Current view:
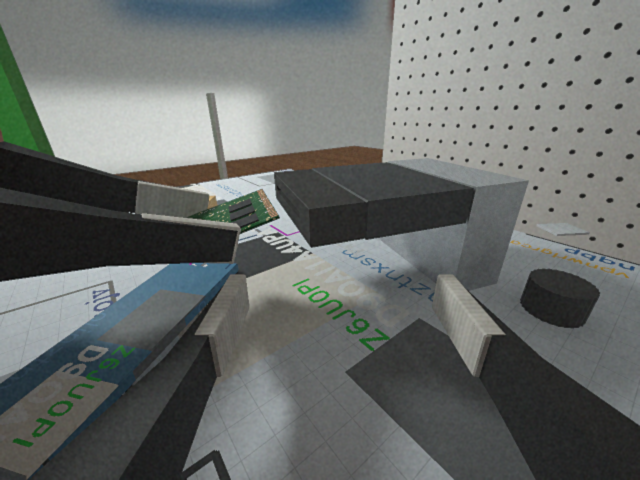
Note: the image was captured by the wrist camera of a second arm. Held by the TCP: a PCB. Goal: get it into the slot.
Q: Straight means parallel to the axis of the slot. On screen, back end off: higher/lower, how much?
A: Lower, 15°

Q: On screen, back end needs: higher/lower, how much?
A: Higher, 15°

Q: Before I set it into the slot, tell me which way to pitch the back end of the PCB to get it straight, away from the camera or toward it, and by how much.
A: Toward the camera by 4°
